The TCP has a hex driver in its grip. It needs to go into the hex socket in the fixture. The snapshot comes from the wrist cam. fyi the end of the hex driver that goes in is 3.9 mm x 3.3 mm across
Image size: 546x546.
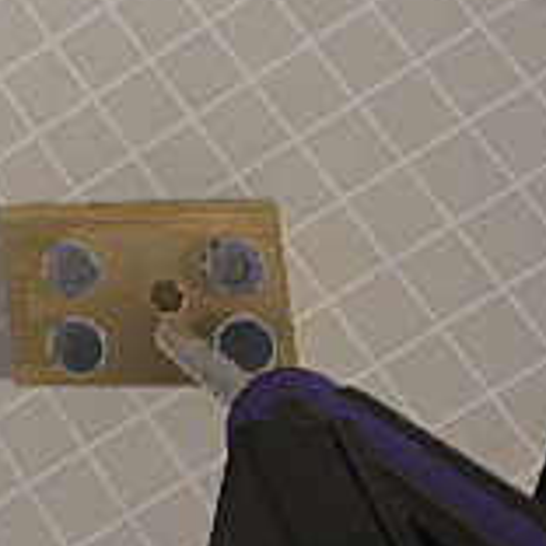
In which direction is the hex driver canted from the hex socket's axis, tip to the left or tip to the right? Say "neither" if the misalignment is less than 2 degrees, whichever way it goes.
Left

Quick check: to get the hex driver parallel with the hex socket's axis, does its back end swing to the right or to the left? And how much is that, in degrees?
9 degrees left

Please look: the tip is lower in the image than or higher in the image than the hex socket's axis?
Lower

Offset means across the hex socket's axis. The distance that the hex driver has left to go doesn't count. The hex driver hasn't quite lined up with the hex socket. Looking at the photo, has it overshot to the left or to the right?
It has overshot to the left.

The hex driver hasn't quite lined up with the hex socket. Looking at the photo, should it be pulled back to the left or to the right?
It should be pulled back to the right.

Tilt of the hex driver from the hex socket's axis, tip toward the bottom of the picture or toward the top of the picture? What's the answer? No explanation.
Up
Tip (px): (169, 335)
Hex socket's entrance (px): (167, 298)
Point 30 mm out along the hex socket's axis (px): (203, 333)
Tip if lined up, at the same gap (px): (178, 308)
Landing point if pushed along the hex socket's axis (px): (159, 323)
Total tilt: 10 degrees
